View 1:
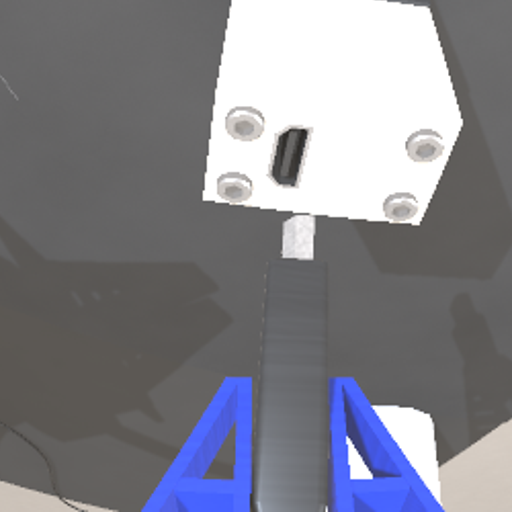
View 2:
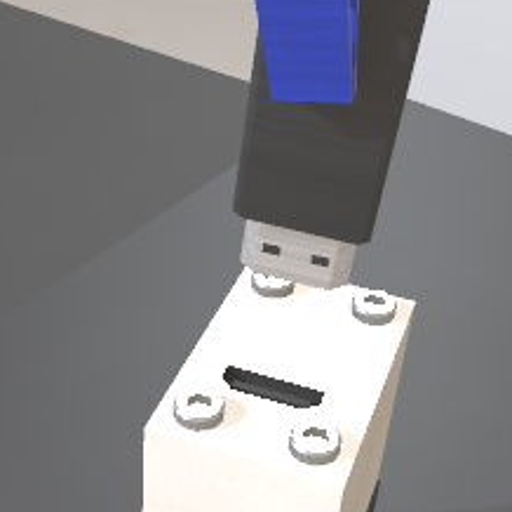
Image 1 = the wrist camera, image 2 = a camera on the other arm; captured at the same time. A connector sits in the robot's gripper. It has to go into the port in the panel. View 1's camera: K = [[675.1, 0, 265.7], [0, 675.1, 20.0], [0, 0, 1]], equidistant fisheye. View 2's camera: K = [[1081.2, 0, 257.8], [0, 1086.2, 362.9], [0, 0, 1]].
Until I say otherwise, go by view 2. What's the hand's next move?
Swing the connector's tail end 3° left, pivoting on its tip. Turn it 7° clockwise, as seen from its tail end. Move the connector 1.1 mm left and 1.7 mm to the near side. Then push it straight in.
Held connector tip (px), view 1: [296, 240]
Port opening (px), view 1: [288, 157]
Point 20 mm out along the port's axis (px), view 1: [285, 244]
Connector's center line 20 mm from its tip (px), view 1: [292, 351]
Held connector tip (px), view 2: [293, 272]
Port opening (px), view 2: [271, 389]
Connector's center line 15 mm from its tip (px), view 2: [313, 171]
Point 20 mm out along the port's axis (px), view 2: [285, 268]
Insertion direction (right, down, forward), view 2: [-0.08, 0.77, 0.63]
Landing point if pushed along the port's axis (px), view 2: [280, 382]
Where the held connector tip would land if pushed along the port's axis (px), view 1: [298, 161]
